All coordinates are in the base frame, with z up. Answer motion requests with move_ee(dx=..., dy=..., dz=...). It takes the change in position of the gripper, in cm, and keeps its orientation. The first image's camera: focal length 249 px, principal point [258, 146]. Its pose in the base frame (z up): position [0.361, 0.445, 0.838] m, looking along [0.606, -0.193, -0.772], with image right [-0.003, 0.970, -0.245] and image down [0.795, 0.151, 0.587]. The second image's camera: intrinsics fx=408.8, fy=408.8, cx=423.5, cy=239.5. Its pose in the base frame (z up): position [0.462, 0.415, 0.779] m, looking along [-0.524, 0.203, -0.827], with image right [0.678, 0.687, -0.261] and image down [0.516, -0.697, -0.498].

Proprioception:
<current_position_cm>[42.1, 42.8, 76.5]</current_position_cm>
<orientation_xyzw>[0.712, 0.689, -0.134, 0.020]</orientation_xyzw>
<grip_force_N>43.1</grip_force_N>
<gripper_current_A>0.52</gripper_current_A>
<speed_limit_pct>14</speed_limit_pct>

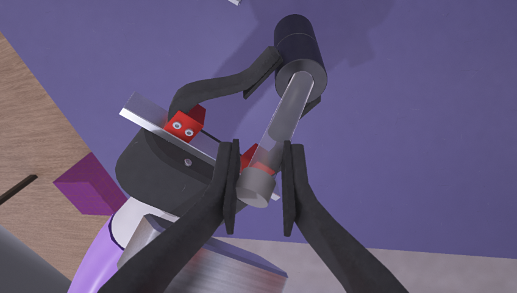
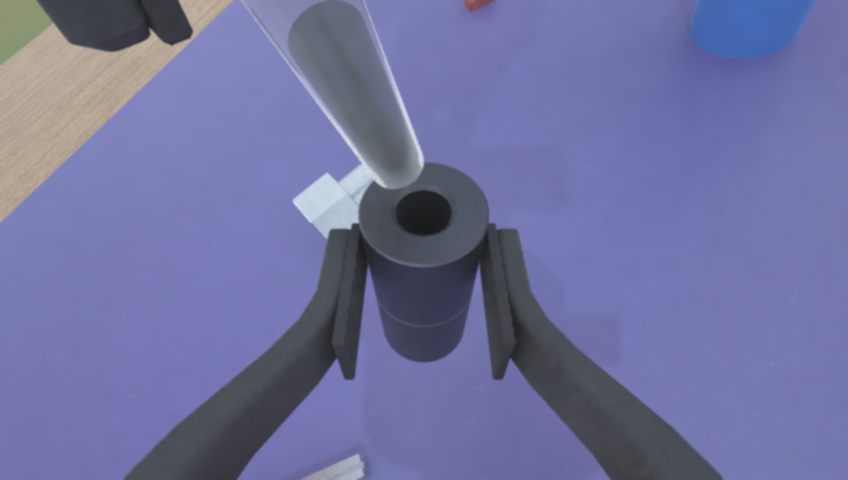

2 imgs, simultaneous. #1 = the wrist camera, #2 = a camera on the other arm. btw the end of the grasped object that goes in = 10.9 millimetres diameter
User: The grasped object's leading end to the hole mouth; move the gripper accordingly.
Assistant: move_ee(dx=0.6, dy=-0.1, dz=-0.9)
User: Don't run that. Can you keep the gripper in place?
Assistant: move_ee(dx=0.0, dy=0.0, dz=0.0)
